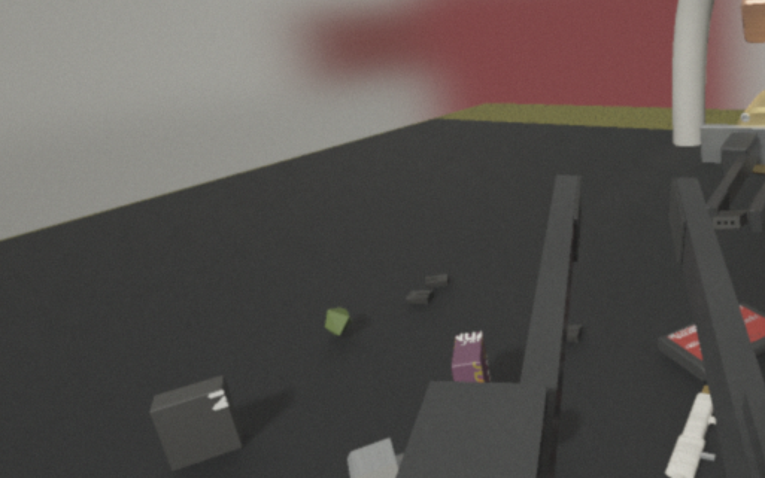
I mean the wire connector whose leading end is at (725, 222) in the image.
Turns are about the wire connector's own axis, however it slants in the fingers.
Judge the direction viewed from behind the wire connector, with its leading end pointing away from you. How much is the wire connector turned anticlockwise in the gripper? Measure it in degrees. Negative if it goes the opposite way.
-5.8
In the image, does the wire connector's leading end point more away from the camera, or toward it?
Toward
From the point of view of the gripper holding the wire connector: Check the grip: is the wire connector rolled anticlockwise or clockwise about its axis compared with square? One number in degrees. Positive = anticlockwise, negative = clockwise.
-5.8
